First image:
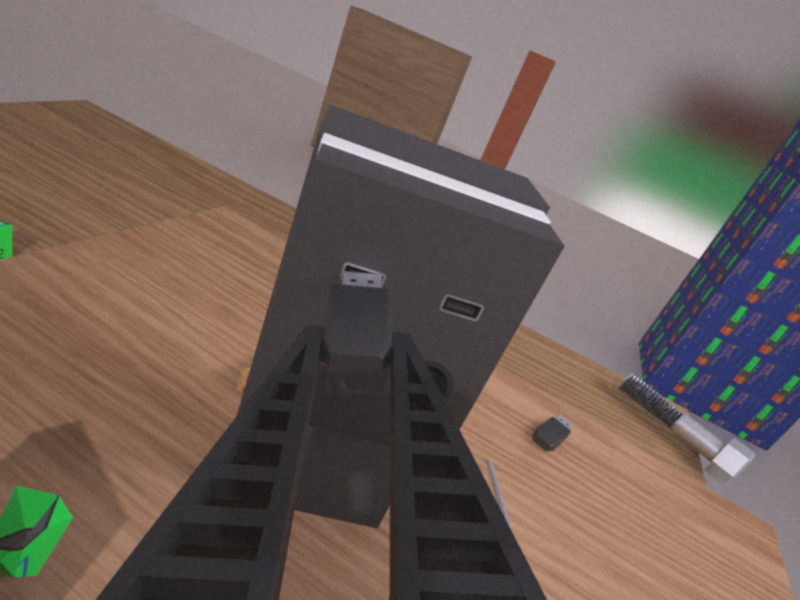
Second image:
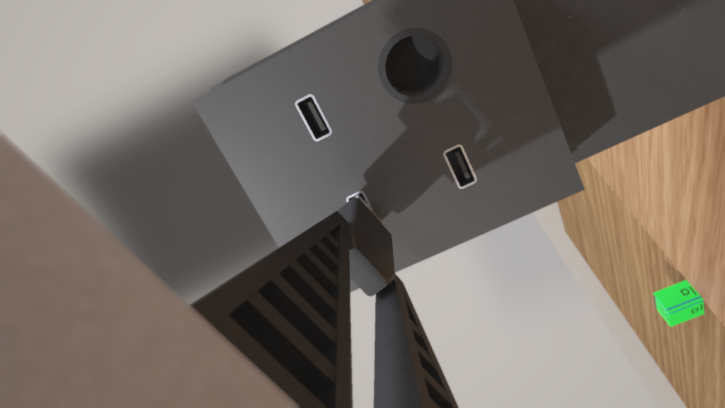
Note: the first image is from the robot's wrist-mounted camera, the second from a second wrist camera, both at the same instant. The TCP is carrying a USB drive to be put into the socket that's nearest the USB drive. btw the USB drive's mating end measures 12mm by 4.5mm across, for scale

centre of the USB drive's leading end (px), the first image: (361, 278)
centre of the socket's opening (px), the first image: (362, 276)
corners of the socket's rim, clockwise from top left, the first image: (346, 264), (384, 276), (378, 289), (341, 277)
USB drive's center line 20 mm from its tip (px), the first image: (359, 311)
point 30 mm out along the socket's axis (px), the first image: (358, 328)
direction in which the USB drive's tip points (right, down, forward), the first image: [-0.02, -0.50, 0.86]
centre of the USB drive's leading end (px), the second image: (365, 211)
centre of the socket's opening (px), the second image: (363, 212)
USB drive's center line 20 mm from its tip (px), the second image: (364, 234)
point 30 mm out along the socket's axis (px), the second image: (361, 249)
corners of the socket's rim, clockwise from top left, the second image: (347, 199), (361, 192), (378, 224), (365, 231)
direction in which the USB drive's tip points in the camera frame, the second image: [0.02, -0.32, 0.95]
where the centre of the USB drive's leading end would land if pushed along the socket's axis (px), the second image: (365, 211)
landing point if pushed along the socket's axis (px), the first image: (361, 278)

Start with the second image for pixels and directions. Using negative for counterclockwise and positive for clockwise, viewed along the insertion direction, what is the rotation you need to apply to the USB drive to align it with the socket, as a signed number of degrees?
+14.0°

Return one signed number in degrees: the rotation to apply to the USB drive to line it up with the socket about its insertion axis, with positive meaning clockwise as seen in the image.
14.0

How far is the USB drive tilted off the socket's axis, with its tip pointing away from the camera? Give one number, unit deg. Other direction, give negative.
+0.3

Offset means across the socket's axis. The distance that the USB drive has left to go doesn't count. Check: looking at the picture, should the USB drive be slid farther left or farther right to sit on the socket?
Farther left

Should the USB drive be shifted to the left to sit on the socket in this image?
Yes
